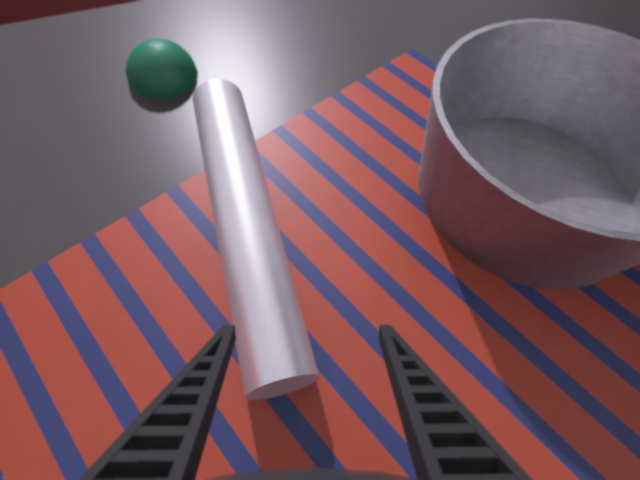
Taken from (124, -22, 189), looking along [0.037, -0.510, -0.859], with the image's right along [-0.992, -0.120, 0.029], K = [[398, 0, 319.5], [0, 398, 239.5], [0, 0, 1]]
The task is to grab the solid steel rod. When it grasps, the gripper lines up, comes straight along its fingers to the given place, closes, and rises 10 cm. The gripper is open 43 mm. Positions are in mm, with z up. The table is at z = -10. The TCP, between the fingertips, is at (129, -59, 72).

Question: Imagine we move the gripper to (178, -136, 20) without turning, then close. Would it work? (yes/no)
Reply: no
